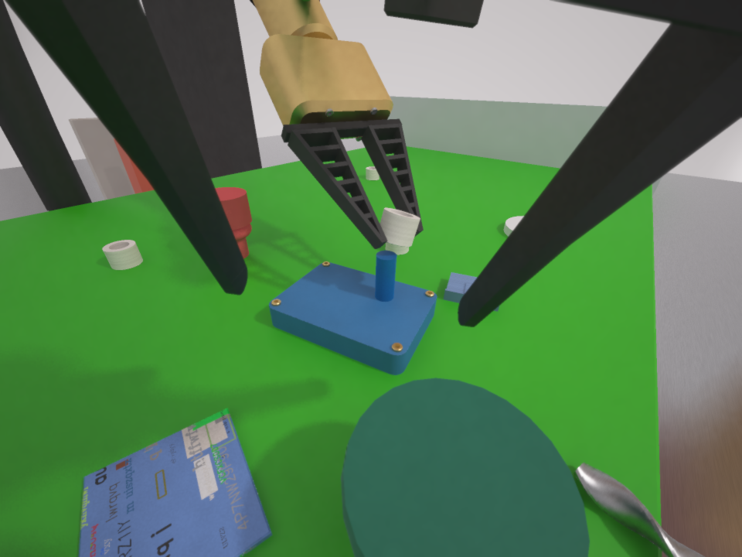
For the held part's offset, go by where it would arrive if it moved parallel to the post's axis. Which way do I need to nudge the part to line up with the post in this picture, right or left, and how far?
Left, 4.3 mm

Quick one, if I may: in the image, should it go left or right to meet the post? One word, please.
left

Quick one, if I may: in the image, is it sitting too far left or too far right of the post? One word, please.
right

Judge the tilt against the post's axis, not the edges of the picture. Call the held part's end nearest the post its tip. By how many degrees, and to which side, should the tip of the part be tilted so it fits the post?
13.1° to the right

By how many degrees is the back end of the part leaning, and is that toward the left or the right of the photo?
13.1°, toward the right.

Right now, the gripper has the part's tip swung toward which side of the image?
Left

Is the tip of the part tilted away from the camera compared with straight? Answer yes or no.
no

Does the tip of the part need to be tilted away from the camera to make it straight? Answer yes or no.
yes

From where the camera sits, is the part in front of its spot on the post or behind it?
behind
